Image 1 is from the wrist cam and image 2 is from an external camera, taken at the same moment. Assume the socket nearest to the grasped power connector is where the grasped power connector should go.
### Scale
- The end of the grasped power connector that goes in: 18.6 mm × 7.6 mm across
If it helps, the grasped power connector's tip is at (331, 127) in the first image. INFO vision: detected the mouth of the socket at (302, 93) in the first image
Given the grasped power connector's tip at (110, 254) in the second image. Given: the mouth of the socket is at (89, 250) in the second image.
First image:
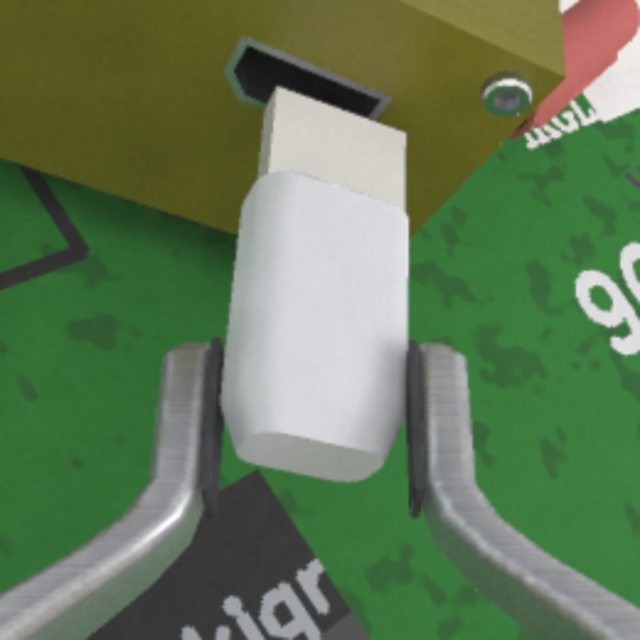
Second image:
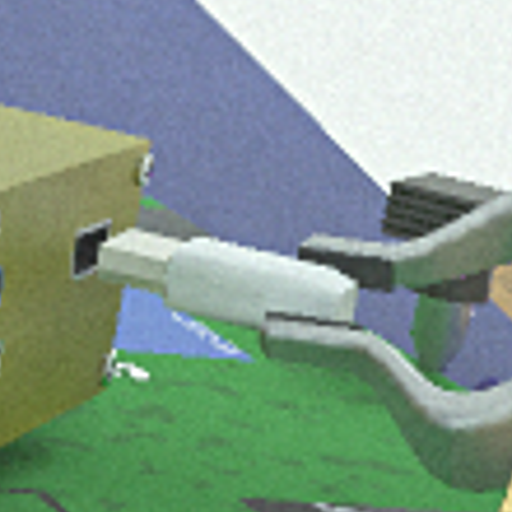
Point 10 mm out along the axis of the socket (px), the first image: (298, 151)
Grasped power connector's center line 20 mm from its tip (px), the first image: (323, 248)
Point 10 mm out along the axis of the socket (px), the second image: (137, 261)
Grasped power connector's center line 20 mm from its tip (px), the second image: (205, 277)
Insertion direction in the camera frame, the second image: [-0.92, -0.23, 0.31]
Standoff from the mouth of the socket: 2.9 mm
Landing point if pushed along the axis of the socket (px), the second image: (97, 251)
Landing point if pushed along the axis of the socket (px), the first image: (332, 110)
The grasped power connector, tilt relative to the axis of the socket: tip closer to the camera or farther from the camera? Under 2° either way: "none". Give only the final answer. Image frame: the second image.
none
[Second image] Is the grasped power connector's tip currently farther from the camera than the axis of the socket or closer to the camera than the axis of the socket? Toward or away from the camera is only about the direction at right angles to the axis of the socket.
Farther
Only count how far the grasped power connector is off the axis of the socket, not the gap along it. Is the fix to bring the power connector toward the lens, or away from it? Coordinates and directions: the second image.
Toward the lens, 5.0 mm.
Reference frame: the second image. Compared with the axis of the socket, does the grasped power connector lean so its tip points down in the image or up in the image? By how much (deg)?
0°
